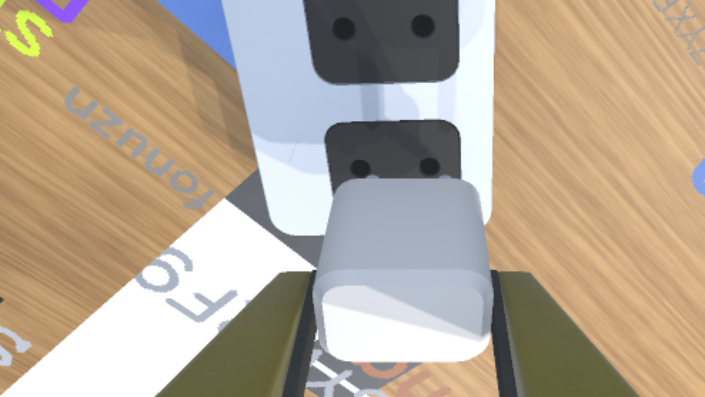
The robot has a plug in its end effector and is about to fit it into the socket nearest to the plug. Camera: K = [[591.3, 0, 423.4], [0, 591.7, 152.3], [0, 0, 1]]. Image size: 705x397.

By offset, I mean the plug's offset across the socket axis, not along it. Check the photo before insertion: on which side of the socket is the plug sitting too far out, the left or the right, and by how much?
The right, 4 mm

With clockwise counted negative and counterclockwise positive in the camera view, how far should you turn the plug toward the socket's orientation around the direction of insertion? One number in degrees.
+3°
